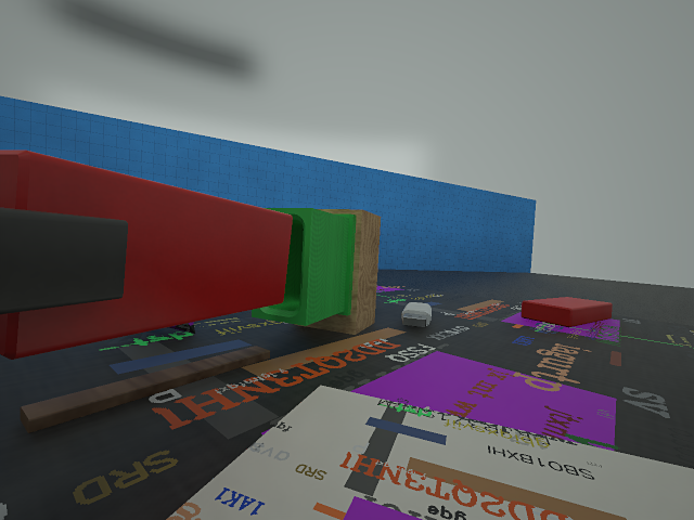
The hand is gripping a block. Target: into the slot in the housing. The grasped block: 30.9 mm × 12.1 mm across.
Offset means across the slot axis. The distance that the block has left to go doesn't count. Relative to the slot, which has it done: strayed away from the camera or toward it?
toward
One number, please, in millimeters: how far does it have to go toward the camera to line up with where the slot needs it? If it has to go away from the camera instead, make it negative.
-4.7 mm
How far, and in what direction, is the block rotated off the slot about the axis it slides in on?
4 degrees clockwise
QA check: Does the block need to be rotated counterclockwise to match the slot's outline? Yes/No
Yes
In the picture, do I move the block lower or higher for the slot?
Move it lower in the picture.
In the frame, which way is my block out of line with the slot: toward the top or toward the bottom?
top
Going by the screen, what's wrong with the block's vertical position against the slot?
It's high
